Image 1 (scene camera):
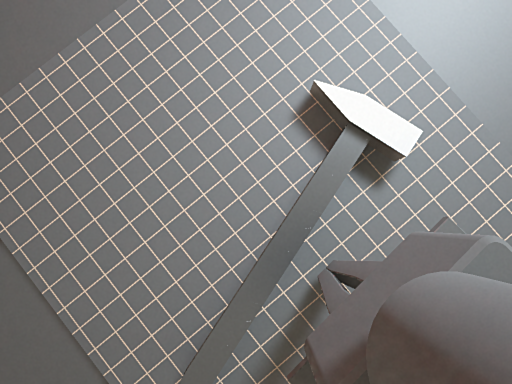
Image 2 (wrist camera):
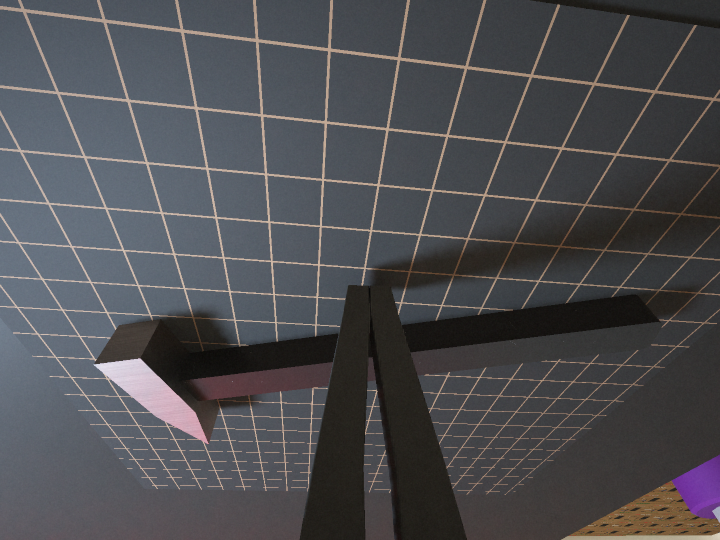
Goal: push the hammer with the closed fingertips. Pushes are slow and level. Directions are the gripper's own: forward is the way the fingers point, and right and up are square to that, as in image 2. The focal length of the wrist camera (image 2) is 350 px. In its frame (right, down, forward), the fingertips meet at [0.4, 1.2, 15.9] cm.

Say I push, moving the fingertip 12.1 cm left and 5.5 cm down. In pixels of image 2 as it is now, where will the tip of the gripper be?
[142, 364]

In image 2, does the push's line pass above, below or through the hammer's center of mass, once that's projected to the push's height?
Above it

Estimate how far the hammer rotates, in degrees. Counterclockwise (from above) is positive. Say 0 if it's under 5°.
22

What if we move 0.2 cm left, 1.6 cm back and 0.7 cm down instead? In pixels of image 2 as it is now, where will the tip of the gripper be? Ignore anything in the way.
[364, 334]

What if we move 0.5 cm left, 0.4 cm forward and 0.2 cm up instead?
[357, 286]

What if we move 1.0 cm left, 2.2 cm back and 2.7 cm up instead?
[346, 285]
